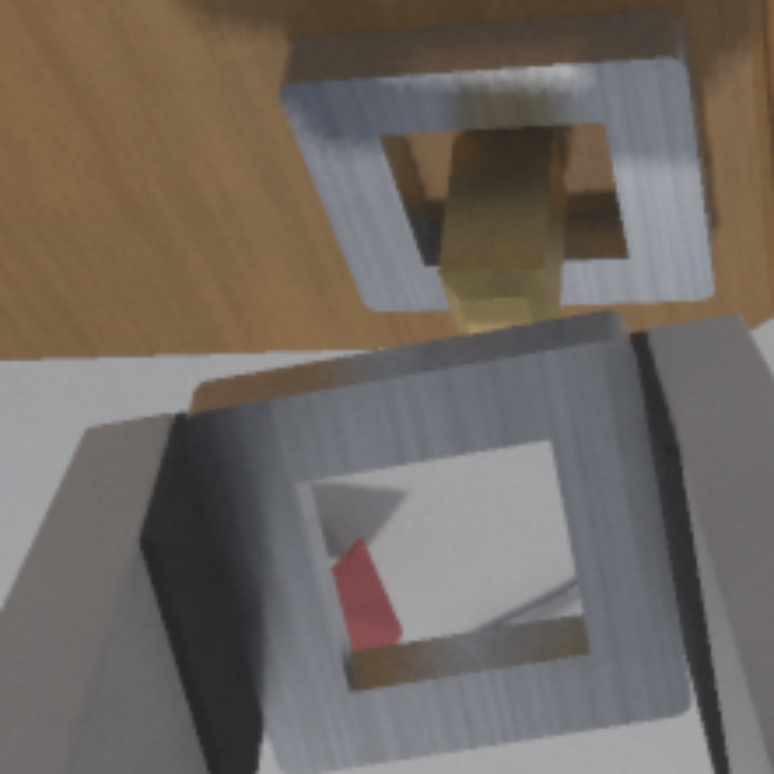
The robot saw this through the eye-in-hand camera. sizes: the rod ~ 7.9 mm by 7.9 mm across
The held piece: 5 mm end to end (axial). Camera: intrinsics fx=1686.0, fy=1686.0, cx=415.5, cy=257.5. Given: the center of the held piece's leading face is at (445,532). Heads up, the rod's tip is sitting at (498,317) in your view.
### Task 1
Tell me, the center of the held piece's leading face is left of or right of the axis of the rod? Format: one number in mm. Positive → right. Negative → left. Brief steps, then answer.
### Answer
Leading end at (445,532), rod at (498,317)
Gap along the axis ≈ 16.4 mm
Pushed straight on, it lands at (464,338)
Its miss has a component of 31.5 px left
Scale that way ≈ 13.2 px/mm
Offset = 31.5 / 13.2 = 2.4 mm
=> -2.4

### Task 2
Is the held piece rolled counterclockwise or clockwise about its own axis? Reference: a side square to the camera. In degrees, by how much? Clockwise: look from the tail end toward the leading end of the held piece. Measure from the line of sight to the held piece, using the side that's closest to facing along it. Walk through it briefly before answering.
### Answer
Across its leading end, its midline runs from (239,567) to (656,496)
Square to the camera, that would run from (233,536) to (658,527)
So it's rolled about 10° counterclockwise
=> 10° counterclockwise

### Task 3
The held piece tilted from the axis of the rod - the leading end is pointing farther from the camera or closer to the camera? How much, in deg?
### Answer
32° farther

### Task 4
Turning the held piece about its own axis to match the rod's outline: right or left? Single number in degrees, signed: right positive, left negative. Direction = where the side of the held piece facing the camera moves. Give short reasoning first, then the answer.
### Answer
Across its leading end, its midline runs from (239,567) to (656,496)
Matched to the rod, that would run from (238,564) to (656,499)
So it's rolled about 1° left
=> +1

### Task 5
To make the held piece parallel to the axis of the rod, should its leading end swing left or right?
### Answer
right

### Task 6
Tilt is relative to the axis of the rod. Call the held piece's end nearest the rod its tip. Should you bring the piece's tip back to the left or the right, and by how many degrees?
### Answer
The right, 4°

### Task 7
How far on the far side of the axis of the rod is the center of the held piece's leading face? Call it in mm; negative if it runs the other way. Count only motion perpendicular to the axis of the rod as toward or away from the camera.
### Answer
+3.3

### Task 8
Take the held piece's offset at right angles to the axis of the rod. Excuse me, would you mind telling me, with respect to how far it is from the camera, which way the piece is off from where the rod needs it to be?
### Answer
Too far from the camera
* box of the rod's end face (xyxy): [459, 297, 536, 336]
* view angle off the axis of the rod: 57°
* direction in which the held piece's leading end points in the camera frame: [0.00, -0.38, 0.92]
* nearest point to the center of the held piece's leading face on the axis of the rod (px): (481,514)
